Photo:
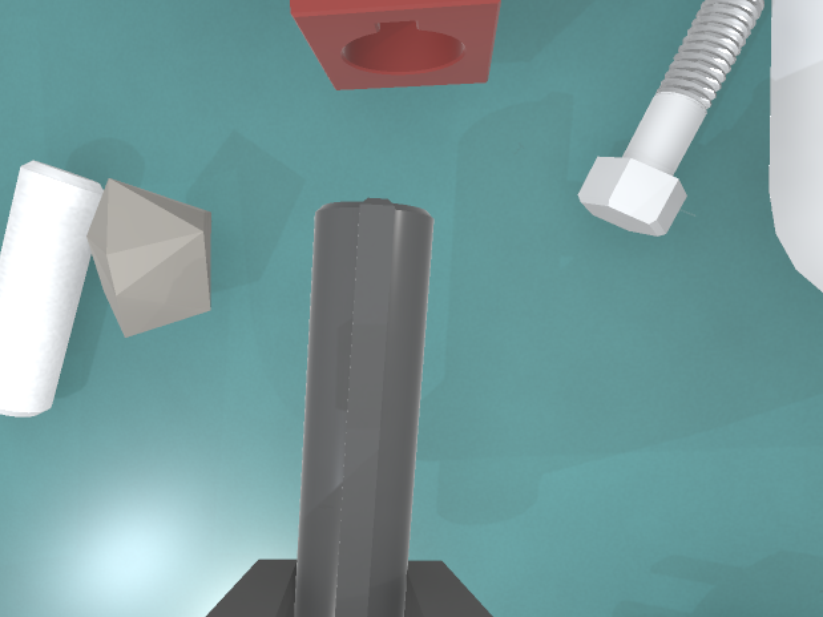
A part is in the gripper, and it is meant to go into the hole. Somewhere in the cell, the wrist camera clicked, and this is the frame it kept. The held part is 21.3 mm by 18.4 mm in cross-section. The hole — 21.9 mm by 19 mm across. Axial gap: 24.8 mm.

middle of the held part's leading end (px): (374, 210)
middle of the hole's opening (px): (402, 54)
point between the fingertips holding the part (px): (349, 582)
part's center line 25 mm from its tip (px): (364, 371)
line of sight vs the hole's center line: 71°
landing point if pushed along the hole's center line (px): (376, 37)
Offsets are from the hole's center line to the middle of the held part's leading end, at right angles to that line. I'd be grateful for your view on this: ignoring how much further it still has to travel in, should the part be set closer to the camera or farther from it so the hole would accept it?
farther
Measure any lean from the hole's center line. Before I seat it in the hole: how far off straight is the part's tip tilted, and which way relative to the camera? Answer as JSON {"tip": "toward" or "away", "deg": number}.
{"tip": "away", "deg": 2}
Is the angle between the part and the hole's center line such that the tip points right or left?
right
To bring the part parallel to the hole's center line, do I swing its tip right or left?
left
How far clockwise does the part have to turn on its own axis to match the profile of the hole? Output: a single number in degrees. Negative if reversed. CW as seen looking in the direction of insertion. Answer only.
-9
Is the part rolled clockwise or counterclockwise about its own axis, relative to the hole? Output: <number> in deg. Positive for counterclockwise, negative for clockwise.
-9
